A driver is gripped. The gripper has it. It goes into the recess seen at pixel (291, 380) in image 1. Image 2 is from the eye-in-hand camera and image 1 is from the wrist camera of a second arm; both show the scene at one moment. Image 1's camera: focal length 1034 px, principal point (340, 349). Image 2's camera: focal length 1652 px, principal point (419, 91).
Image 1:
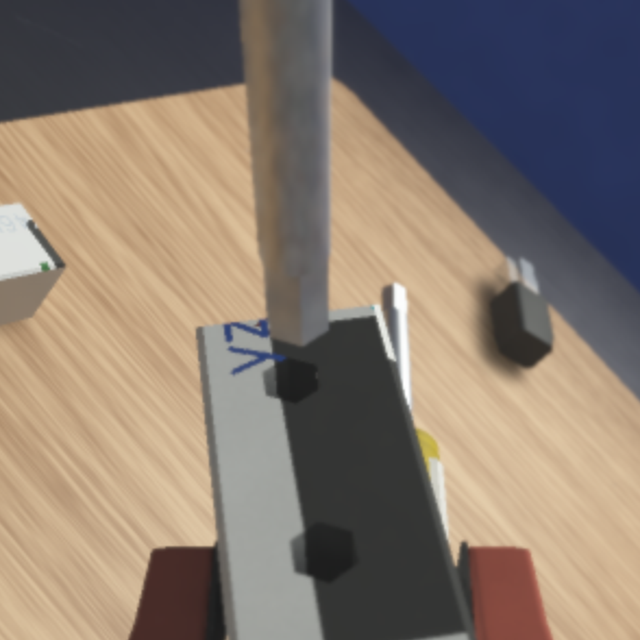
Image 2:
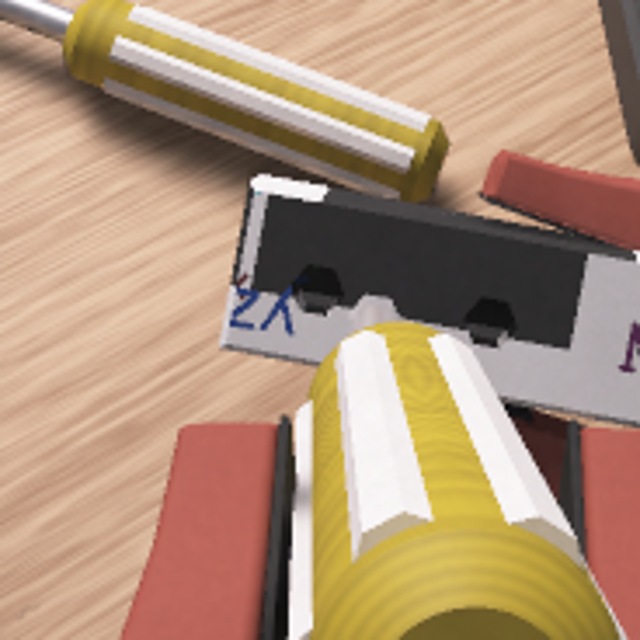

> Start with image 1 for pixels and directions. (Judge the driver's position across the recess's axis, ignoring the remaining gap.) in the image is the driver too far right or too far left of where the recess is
too far right

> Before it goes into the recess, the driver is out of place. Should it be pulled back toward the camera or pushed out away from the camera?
Pushed out

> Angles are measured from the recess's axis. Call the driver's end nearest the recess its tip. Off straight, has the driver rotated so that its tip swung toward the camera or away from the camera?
Away from the camera
